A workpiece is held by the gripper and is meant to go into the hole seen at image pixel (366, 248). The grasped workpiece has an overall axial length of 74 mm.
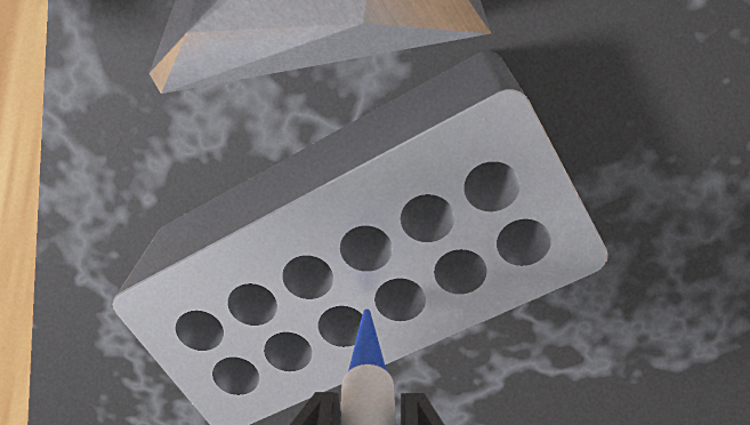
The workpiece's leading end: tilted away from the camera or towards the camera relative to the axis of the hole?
away
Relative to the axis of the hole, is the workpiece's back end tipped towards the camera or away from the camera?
towards
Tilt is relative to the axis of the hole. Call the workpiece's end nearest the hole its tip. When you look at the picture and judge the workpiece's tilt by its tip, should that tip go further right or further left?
The tip should go further right.
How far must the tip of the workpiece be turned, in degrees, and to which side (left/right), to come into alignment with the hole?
2 degrees, right
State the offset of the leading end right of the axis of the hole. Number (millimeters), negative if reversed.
0.9
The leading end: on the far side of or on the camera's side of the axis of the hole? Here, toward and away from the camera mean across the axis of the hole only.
far side
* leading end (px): (366, 312)
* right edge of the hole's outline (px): (392, 250)
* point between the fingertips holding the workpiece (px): (370, 407)
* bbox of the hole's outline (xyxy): [340, 225, 392, 271]
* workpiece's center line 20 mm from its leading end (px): (367, 373)
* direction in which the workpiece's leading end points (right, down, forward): [0.02, -0.36, 0.93]
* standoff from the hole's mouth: 4.1 mm
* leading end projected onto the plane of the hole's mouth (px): (367, 301)
